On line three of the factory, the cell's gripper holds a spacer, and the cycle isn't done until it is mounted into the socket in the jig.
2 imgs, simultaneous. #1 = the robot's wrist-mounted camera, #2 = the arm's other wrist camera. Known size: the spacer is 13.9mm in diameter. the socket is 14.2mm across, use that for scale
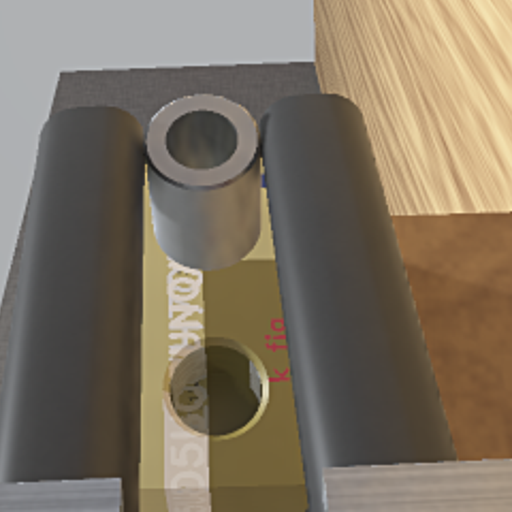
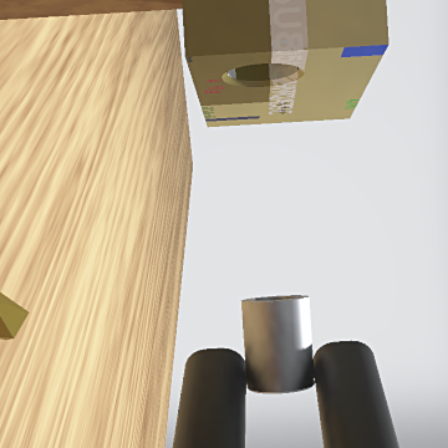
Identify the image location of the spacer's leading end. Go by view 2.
[275, 298]
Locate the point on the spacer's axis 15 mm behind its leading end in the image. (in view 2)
[279, 371]
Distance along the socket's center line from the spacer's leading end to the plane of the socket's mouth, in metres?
0.044 m
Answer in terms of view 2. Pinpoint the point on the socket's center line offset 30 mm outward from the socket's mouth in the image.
[271, 227]
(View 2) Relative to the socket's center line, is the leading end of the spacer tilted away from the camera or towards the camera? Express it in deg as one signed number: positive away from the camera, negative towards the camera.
-4
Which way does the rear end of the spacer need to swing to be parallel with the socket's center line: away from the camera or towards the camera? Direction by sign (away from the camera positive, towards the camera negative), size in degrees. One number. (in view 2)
-4
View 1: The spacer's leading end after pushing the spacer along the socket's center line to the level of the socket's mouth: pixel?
[215, 359]
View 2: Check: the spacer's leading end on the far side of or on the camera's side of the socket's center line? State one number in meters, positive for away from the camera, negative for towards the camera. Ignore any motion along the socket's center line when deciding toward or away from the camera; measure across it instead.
0.004
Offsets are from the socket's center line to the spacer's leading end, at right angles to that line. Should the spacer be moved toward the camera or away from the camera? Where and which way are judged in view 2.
toward the camera
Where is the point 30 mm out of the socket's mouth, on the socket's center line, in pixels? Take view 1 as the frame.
[210, 302]
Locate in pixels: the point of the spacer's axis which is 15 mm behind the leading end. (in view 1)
[202, 154]
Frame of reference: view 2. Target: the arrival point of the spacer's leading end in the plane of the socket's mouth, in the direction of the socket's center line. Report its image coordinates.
[262, 82]
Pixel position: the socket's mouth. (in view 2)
[263, 75]
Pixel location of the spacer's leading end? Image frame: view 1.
[207, 222]
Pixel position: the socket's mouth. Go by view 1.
[215, 387]
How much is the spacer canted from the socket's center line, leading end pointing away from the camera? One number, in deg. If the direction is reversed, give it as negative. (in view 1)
-4
